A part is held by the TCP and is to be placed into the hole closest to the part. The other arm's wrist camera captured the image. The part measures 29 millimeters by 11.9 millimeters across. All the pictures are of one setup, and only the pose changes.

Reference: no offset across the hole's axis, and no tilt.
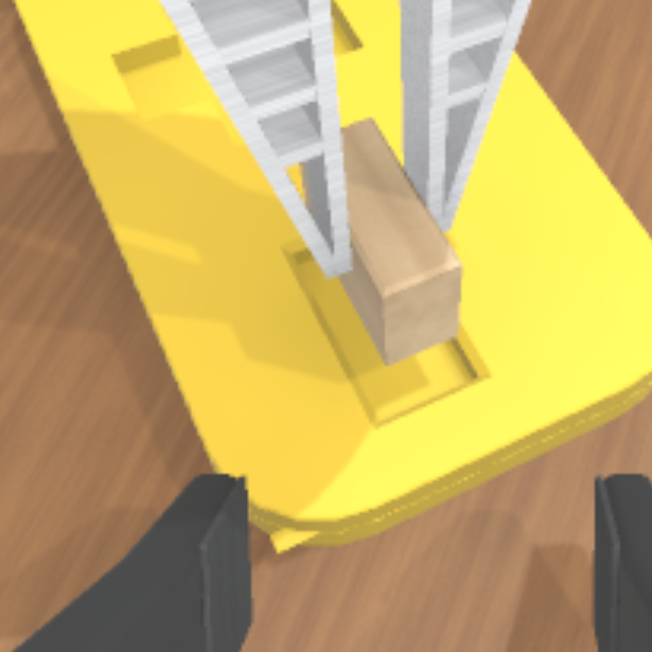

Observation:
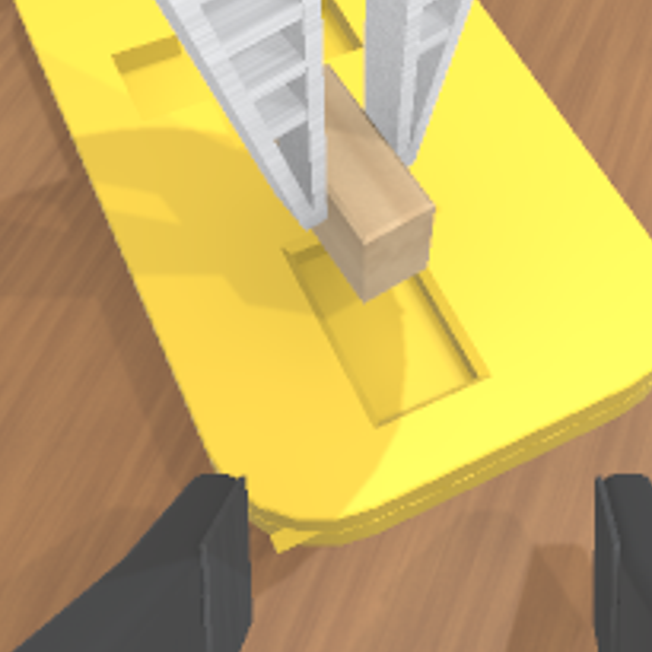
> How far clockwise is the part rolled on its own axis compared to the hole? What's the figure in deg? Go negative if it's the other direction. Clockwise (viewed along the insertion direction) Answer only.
-7

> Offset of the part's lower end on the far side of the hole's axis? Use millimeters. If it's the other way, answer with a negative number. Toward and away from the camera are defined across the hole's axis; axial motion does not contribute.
12.3

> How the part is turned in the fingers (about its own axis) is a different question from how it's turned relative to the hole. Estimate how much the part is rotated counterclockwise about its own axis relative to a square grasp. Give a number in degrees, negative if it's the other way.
-5
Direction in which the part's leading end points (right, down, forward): [-0.12, 0.45, 0.88]

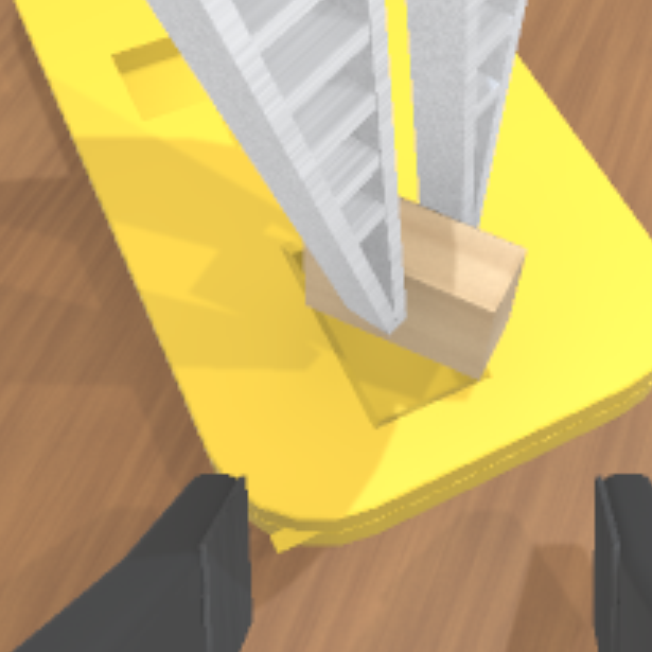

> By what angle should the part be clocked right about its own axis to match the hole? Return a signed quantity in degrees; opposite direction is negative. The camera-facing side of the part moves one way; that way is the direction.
-39

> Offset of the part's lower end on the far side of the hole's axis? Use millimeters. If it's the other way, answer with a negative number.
-5.0

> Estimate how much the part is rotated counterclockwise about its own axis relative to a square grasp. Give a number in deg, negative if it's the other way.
12
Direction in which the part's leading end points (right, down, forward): [-0.13, 0.56, 0.82]

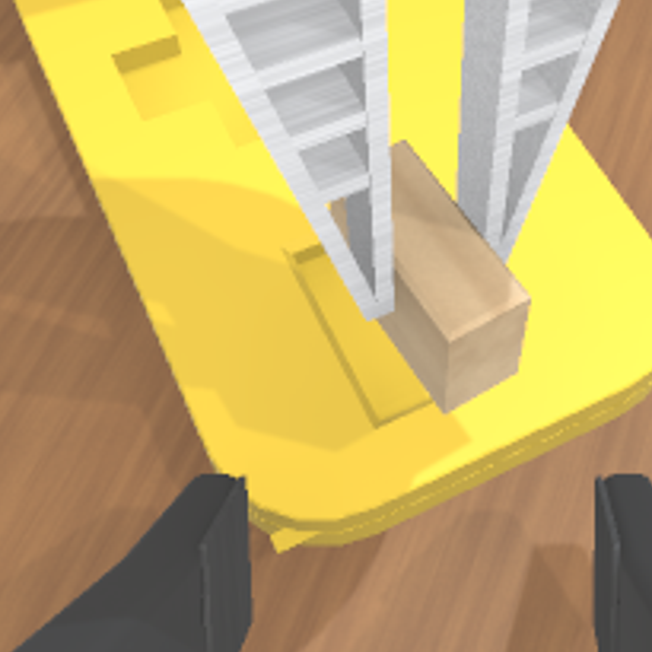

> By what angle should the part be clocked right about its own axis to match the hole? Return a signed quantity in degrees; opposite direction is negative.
-6

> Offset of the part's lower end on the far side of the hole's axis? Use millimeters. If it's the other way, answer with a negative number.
-13.8

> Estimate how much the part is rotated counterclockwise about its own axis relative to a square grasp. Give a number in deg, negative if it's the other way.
6
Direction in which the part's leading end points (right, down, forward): [-0.08, 0.55, 0.83]

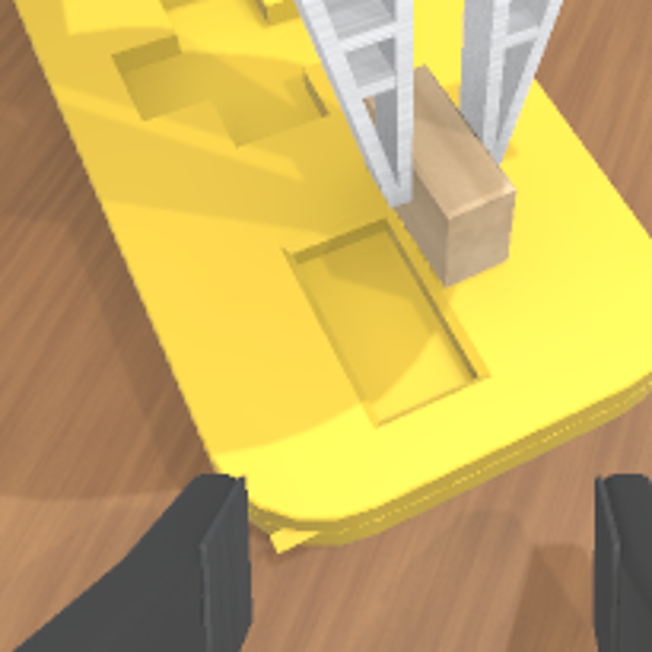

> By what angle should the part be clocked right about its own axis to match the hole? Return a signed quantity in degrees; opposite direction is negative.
-2

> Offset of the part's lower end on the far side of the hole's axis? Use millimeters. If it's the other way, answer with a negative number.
18.7

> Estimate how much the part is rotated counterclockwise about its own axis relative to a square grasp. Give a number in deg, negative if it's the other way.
2
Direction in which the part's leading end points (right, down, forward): [-0.06, 0.55, 0.84]

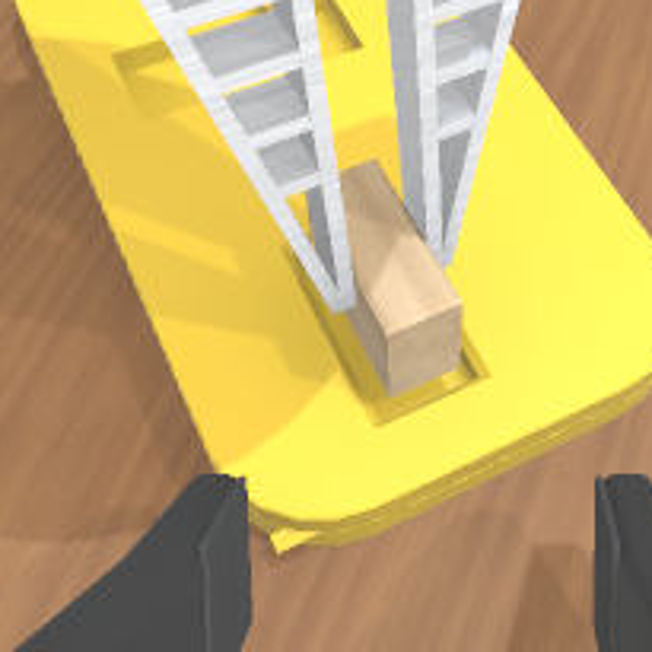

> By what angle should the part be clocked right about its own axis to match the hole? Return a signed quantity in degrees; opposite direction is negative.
0

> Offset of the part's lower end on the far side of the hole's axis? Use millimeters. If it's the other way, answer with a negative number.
-0.9

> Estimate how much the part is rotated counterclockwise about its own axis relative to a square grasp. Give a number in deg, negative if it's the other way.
0
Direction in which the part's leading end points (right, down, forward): [-0.06, 0.55, 0.84]

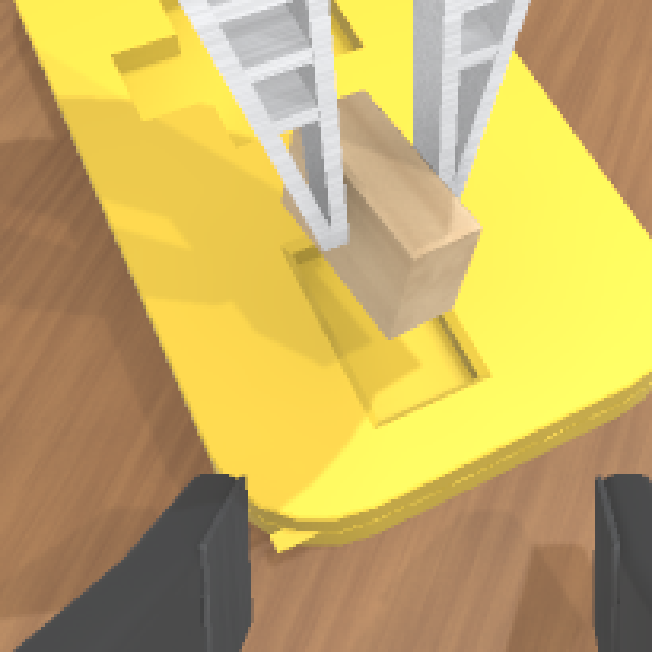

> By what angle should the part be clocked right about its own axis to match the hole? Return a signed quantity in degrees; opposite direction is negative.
-9

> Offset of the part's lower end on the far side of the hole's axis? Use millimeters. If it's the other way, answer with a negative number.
1.6

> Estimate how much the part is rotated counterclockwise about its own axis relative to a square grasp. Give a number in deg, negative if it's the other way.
9
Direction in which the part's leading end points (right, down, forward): [-0.25, 0.60, 0.76]

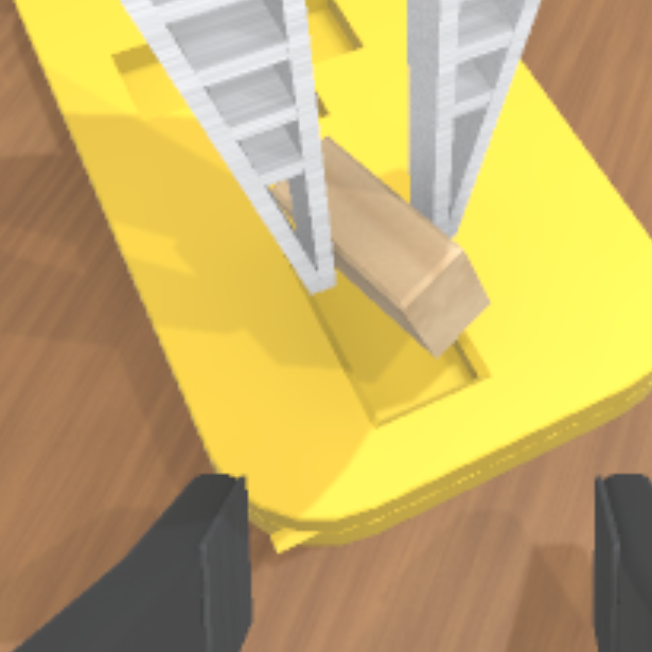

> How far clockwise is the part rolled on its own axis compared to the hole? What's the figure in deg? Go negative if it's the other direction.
-17

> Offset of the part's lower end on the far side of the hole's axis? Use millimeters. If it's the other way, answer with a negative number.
1.2

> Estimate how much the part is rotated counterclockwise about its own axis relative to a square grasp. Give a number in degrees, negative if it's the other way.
17
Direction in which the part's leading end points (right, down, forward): [0.18, 0.41, 0.90]
